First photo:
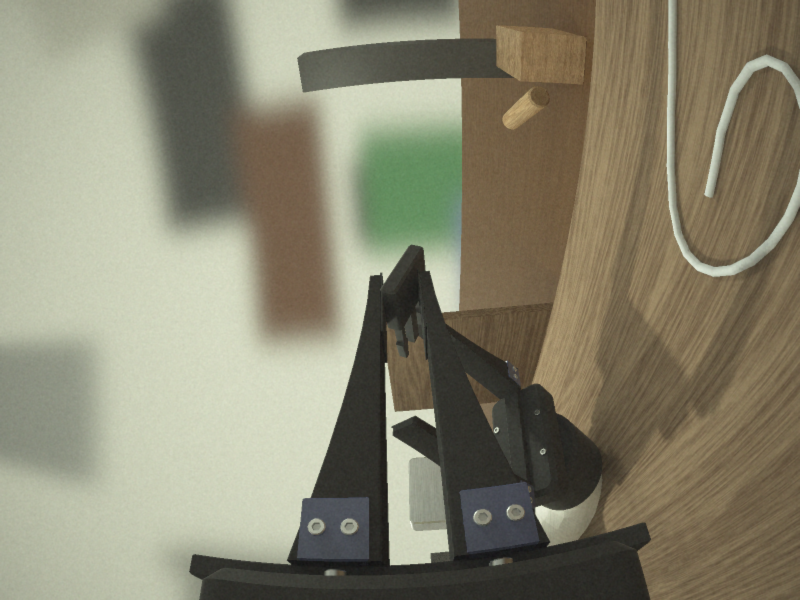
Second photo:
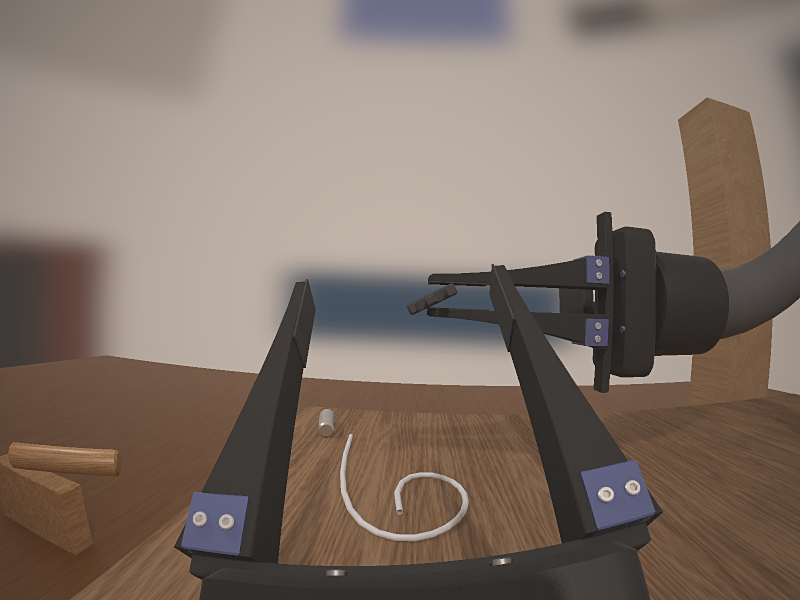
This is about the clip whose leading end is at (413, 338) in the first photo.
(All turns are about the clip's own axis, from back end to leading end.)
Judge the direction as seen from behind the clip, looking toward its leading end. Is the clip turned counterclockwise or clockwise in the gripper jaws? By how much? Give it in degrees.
27.1° clockwise
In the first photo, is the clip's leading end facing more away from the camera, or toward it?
away
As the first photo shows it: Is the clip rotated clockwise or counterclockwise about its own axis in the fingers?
clockwise
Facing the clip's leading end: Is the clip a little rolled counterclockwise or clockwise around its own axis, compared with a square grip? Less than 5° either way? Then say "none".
counterclockwise
